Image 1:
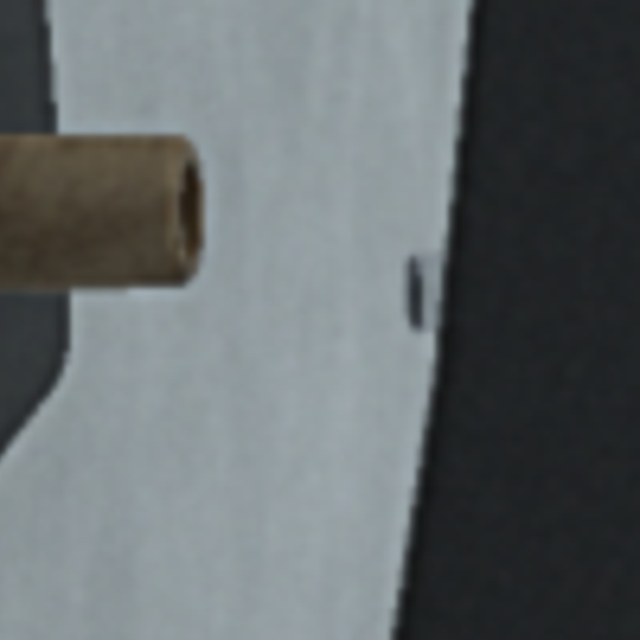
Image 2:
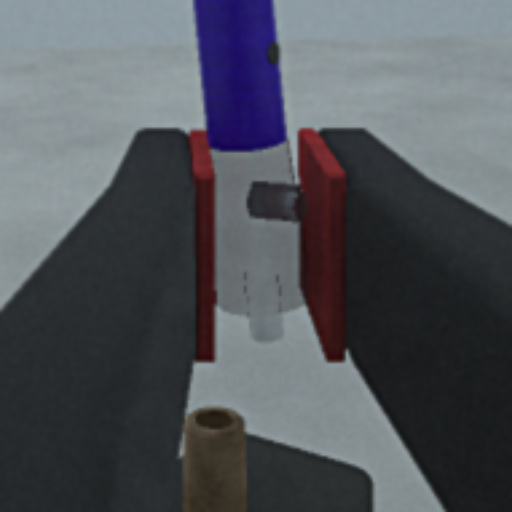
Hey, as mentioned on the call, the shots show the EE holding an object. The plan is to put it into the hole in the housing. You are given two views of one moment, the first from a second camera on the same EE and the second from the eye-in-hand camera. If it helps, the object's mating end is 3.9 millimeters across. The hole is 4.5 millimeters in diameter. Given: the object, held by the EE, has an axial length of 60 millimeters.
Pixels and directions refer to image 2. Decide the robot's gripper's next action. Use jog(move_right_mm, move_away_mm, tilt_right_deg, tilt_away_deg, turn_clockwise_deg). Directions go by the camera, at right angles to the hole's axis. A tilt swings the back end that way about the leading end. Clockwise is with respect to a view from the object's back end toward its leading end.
jog(-6.1, -0.5, 6, 2, 0)
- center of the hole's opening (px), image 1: [191, 210]
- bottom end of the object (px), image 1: [414, 293]
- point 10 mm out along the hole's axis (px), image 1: [409, 208]
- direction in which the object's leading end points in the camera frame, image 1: [-0.99, 0.05, 0.11]
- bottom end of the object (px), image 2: [267, 335]
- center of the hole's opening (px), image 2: [214, 419]
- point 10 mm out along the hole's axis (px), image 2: [214, 333]
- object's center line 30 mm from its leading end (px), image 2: [241, 80]
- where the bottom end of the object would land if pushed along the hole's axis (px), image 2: [267, 418]
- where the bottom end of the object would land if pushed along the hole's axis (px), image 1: [212, 295]
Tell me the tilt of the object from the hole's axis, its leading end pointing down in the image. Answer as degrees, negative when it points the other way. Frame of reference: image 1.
2
